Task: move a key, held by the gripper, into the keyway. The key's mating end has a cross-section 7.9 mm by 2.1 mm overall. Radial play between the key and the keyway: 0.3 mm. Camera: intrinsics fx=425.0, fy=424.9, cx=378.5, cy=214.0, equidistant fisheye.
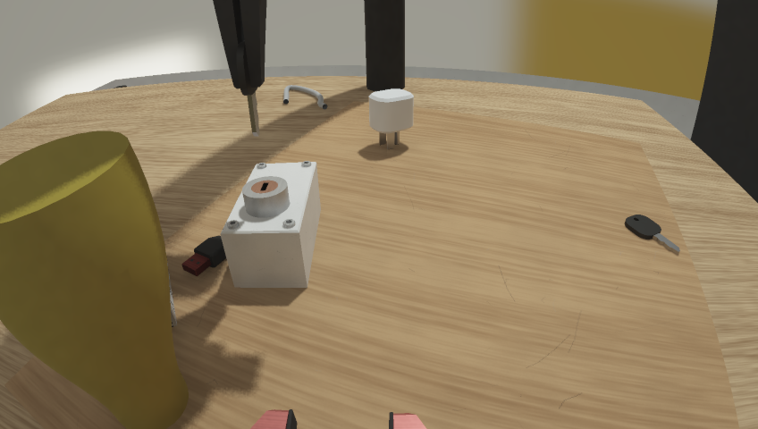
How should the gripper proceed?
It's lined up and straight, so push it straight in.
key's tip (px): [257, 135]
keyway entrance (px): [264, 186]
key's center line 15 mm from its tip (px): [253, 105]
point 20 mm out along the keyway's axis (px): [259, 150]
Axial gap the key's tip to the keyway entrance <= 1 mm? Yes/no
no
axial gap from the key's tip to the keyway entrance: 27.8 mm
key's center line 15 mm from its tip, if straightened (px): [253, 105]
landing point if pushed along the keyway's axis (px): [264, 186]
